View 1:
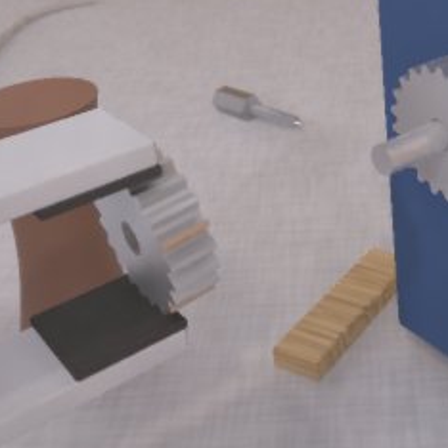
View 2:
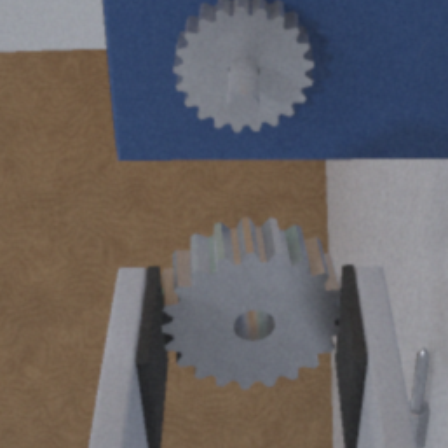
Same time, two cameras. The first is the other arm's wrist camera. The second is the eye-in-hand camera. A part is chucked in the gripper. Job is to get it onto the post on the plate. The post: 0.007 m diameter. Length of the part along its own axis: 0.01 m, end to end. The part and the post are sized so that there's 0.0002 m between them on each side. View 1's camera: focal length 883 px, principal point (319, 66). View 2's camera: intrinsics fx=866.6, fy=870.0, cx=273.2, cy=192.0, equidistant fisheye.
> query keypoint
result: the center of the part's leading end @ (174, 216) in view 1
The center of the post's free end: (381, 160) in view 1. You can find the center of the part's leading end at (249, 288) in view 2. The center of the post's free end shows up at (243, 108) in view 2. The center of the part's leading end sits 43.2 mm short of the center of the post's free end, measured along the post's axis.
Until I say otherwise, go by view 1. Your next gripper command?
Tilt the part's back end 4° toward the top of the picture and 3° nearer to the camera, pivoting on its leading end. Move the part 6 mm toward the bottom of the picture and 12 mm nearer to the camera. Then slide it straight on.
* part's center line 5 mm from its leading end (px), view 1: (153, 227)
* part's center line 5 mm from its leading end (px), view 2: (251, 307)
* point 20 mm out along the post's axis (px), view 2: (242, 157)
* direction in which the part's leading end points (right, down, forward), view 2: [-0.11, -0.57, 0.82]
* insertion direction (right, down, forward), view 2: [-0.03, -0.57, 0.82]
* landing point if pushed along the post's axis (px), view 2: (248, 162)
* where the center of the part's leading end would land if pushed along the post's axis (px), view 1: (341, 146)
